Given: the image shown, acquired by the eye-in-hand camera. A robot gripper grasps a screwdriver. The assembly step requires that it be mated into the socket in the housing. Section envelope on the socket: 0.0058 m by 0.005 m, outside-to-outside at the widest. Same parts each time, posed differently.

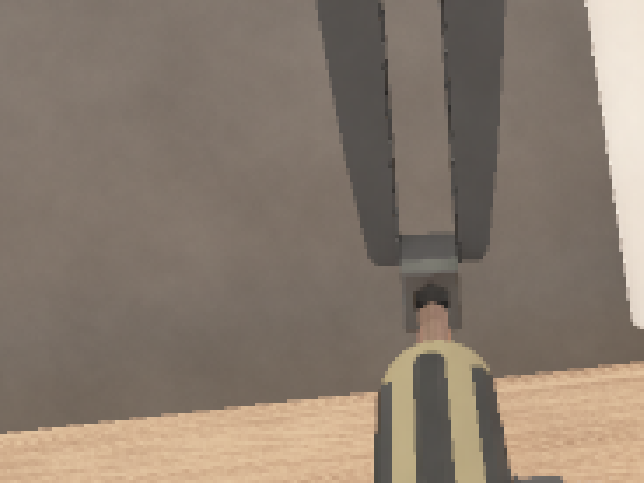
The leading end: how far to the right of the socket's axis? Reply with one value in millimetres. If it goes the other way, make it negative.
0.0
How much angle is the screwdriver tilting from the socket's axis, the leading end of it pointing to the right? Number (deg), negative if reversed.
0.0
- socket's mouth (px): (432, 302)

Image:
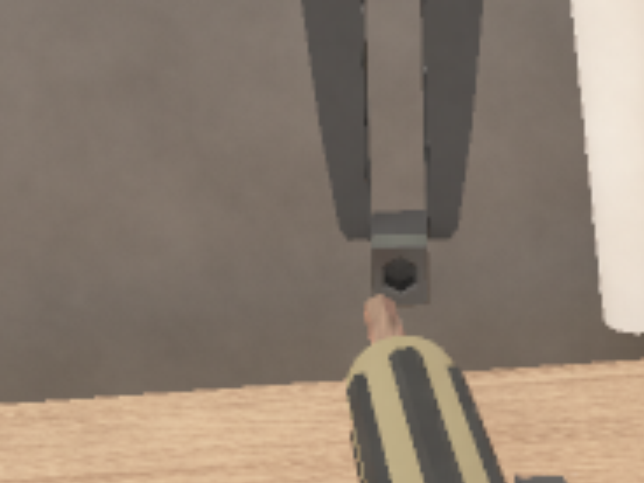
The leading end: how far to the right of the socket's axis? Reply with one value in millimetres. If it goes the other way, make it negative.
-3.3
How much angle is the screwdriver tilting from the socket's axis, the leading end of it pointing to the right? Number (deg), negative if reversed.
-5.8
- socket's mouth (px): (399, 276)

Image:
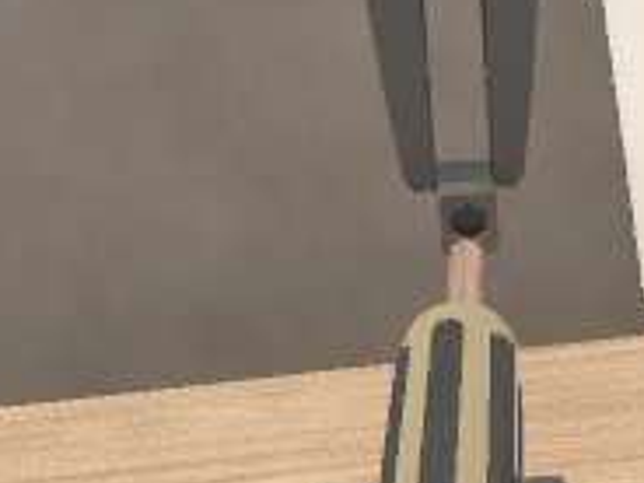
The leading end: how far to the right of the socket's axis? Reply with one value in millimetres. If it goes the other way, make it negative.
-1.1
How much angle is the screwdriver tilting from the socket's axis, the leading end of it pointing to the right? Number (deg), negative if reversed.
4.8
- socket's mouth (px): (469, 224)

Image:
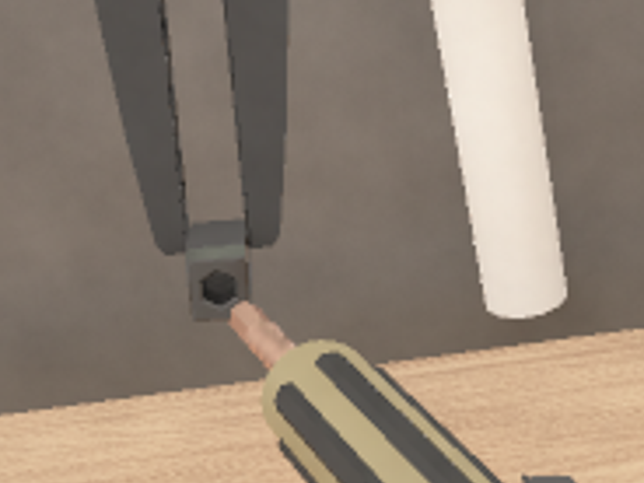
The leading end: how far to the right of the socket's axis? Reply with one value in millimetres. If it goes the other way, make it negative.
4.1
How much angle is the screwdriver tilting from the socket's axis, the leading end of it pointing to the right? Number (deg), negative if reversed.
-16.9
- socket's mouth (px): (218, 290)

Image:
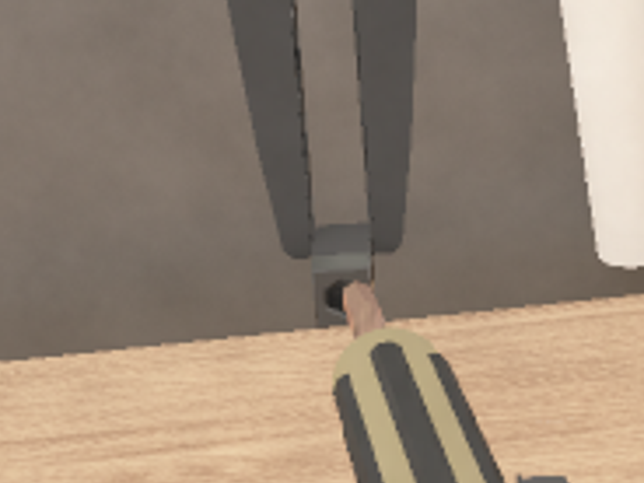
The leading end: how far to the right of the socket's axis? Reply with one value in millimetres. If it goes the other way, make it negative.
2.2
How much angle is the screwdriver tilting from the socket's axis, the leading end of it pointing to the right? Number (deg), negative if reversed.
-8.1
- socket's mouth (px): (342, 298)

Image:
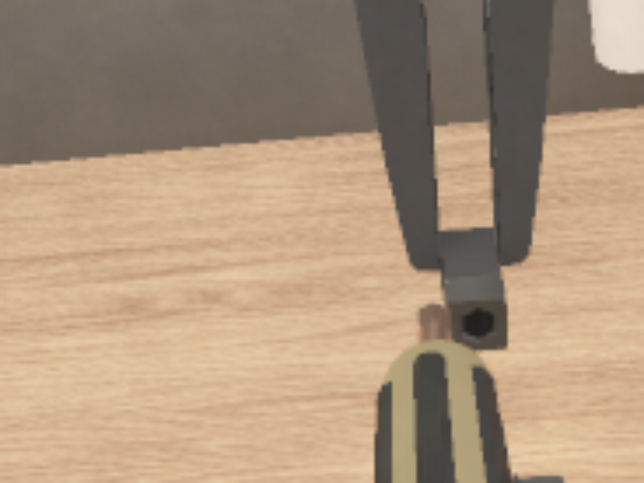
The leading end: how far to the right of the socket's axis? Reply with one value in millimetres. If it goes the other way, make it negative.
-7.0
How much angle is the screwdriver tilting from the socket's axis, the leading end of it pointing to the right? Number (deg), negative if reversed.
0.8
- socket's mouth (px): (478, 325)

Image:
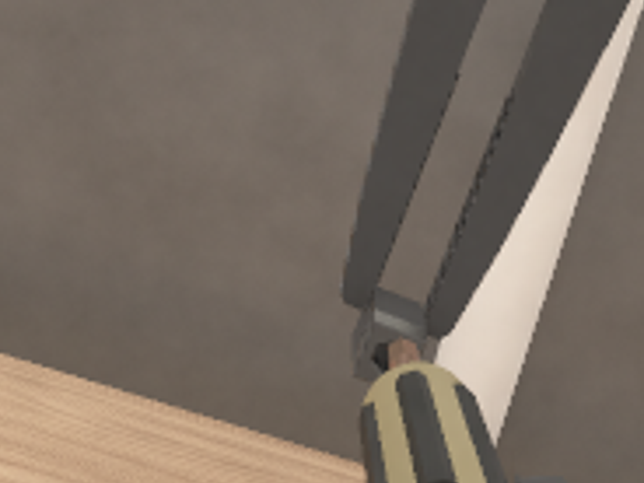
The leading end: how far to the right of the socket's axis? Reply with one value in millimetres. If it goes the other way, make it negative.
2.1
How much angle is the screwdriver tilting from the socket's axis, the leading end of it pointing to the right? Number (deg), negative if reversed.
-2.0
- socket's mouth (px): (389, 359)

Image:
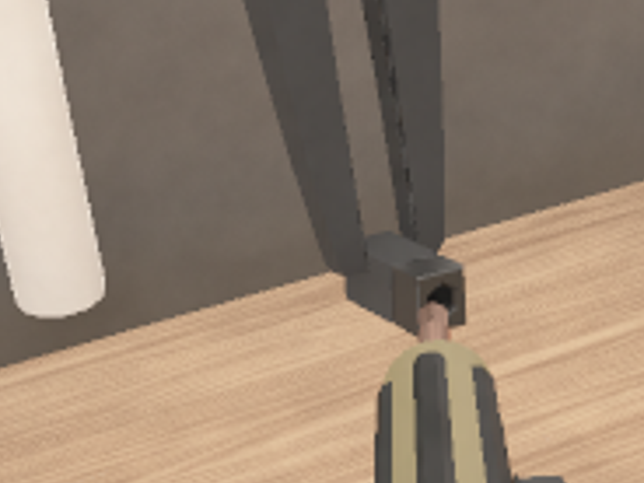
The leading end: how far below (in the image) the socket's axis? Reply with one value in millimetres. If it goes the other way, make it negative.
2.8
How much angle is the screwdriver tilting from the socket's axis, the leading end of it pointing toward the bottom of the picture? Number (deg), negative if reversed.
-15.1
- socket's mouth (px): (442, 302)
